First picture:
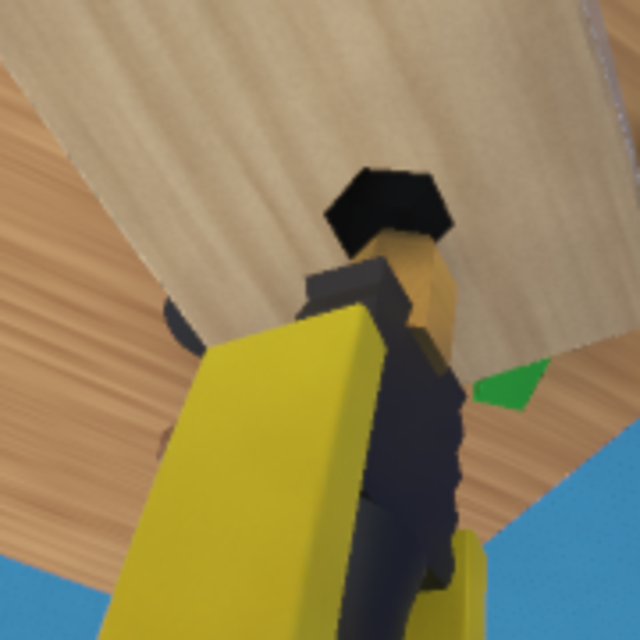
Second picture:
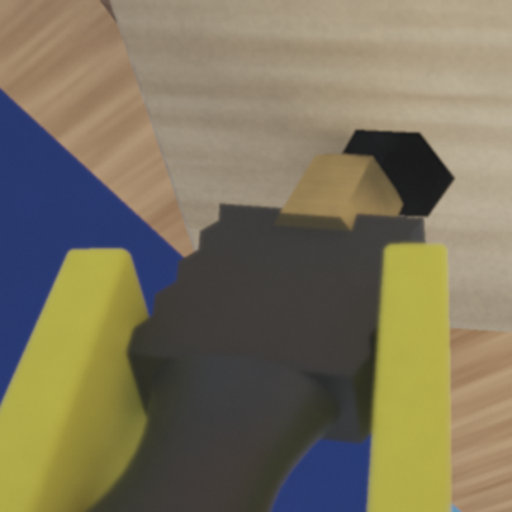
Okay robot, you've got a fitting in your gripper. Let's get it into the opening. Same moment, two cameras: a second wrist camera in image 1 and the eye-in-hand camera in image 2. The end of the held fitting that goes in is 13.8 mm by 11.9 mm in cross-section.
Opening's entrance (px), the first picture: x=389, y=219
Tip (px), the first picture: x=402, y=260
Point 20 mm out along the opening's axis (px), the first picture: x=393, y=327
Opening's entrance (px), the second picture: x=392, y=175
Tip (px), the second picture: x=354, y=187
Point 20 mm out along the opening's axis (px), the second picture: x=361, y=289
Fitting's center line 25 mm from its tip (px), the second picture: x=291, y=308
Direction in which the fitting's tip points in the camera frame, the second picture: [0.19, -0.61, 0.77]
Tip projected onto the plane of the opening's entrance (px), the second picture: x=359, y=172
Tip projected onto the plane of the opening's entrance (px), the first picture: x=401, y=245
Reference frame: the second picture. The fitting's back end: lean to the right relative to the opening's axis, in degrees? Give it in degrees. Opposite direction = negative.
-6
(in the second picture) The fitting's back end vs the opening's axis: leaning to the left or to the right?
Left
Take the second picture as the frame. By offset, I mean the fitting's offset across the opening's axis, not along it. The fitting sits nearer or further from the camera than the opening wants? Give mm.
Further, 1.2 mm.
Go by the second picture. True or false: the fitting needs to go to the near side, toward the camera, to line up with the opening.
True
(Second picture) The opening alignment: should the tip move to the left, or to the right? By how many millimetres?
4.1 mm right
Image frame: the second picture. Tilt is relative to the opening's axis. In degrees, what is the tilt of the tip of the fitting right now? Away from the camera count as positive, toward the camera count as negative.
+8°
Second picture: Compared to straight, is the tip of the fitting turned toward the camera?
No
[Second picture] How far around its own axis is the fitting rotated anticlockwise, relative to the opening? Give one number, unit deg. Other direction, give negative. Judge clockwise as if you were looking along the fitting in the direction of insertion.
1
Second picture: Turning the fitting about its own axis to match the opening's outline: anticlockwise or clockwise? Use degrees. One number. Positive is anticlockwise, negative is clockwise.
-1
